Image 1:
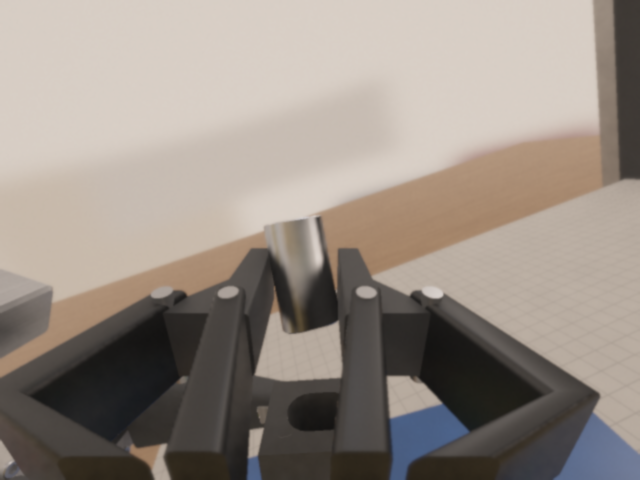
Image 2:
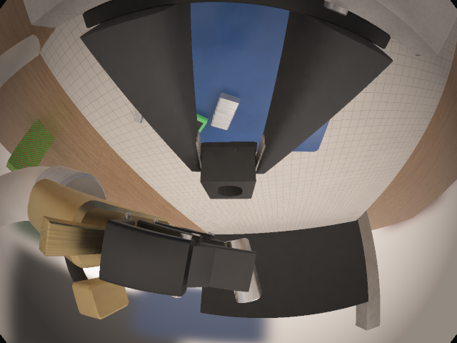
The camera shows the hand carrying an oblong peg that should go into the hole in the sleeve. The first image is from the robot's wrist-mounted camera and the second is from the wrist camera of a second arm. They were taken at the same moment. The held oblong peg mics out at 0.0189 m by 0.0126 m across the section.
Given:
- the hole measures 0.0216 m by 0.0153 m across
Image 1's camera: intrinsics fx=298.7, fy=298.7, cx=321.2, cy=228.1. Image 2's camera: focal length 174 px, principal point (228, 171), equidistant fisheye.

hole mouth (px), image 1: (319, 410)
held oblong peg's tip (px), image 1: (312, 324)
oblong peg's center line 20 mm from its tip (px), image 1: (300, 262)
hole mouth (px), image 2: (229, 191)
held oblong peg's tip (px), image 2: (235, 241)
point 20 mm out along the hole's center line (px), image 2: (229, 225)
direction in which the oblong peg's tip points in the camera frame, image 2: [-0.22, -0.84, 0.50]
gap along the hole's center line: 29 mm
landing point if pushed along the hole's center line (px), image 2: (236, 191)
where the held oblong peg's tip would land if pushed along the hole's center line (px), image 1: (319, 400)

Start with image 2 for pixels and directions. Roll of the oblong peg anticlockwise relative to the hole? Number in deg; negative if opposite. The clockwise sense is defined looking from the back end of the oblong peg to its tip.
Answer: 16

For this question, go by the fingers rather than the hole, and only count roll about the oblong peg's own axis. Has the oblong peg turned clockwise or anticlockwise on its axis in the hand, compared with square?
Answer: anticlockwise

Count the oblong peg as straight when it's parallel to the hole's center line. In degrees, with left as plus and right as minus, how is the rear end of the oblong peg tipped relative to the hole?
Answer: -13°

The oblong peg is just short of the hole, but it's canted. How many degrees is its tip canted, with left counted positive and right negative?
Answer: +13°

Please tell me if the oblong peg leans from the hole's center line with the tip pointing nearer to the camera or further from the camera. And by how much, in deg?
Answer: further, 7 deg

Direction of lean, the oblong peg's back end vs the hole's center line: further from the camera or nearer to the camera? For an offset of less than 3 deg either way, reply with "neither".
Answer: nearer

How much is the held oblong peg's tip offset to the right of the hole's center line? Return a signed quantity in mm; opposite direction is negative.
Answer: 4

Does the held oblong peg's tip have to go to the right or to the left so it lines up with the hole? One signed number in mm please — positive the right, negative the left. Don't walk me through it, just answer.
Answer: -4
